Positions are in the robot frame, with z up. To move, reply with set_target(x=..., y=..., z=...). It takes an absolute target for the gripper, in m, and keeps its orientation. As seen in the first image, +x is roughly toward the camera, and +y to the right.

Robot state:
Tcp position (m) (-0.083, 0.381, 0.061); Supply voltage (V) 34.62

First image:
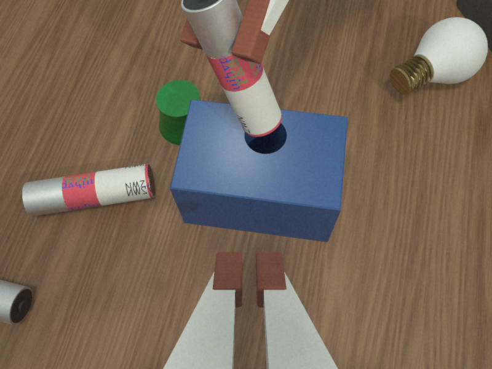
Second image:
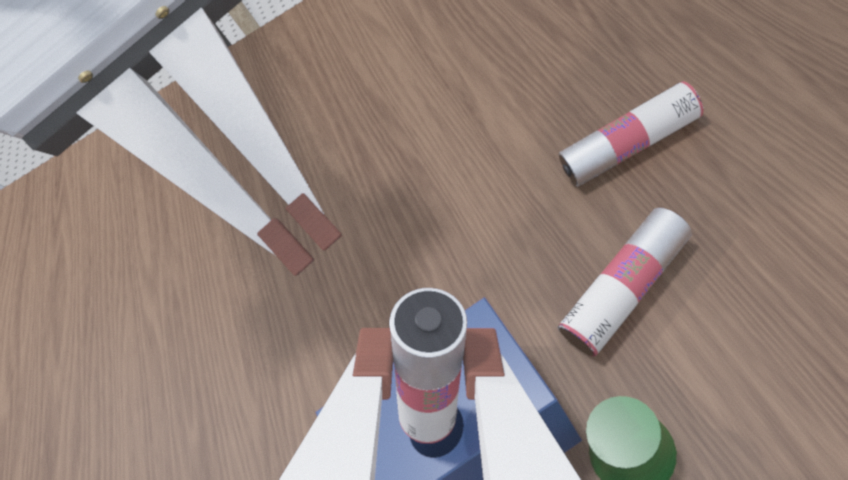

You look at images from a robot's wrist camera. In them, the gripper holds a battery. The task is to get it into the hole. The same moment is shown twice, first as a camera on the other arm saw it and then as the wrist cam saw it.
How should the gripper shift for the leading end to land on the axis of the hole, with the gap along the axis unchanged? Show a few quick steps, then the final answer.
Now at (-0.083, 0.381, 0.061)
Move by (0.000, 0.001, 0.000)
x: -0.083 + 0.000 = -0.083
y: 0.381 + 0.001 = 0.382
z: 0.061 + 0.000 = 0.061
Answer: set_target(x=-0.083, y=0.382, z=0.061)
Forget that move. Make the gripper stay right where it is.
set_target(x=-0.083, y=0.381, z=0.061)
